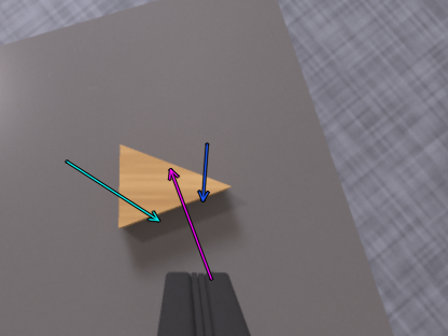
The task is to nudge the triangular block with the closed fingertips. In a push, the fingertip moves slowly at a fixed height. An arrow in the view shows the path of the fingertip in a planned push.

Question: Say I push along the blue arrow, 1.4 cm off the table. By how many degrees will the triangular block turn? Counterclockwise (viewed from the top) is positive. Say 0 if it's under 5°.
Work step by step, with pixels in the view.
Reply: The push goes from [207, 144] to [203, 200].
In the view, it goes mostly down.
The center of mass is at [156, 187].
The push's line passes right of the center of mass.
Pushing down, right of the center of mass, turns it clockwise.
Answer: -40
